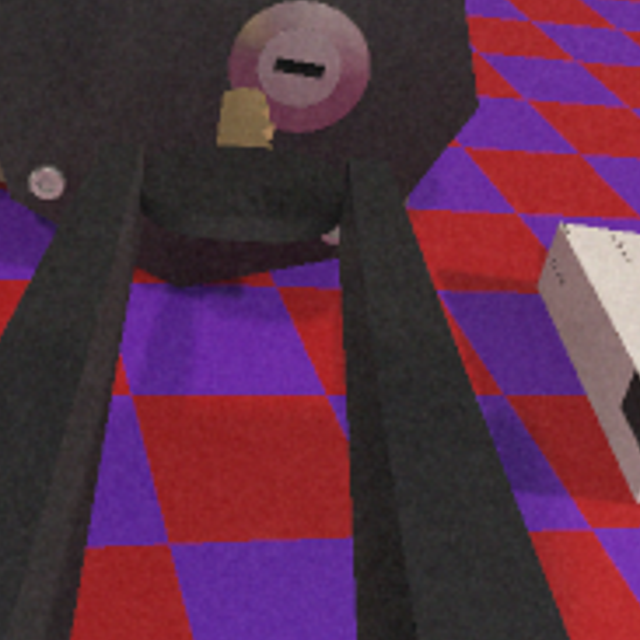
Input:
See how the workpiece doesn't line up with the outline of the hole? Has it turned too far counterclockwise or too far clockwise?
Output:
counterclockwise
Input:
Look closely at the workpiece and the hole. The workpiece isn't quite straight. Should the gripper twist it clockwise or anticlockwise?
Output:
clockwise
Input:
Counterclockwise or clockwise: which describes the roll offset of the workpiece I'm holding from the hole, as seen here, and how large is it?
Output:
Counterclockwise, 7°.
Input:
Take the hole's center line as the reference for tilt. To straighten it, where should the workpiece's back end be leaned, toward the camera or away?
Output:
It should be leaned away from the camera.
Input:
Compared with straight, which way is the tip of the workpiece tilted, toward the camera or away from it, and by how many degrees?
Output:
Away from the camera, 6°
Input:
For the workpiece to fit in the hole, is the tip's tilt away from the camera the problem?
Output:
Yes
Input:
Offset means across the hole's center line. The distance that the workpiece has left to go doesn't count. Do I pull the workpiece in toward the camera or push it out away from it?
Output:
Push it out away from the camera, 0.9 mm.
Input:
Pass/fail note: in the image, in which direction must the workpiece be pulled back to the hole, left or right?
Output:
Right
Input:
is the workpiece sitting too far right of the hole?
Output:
no
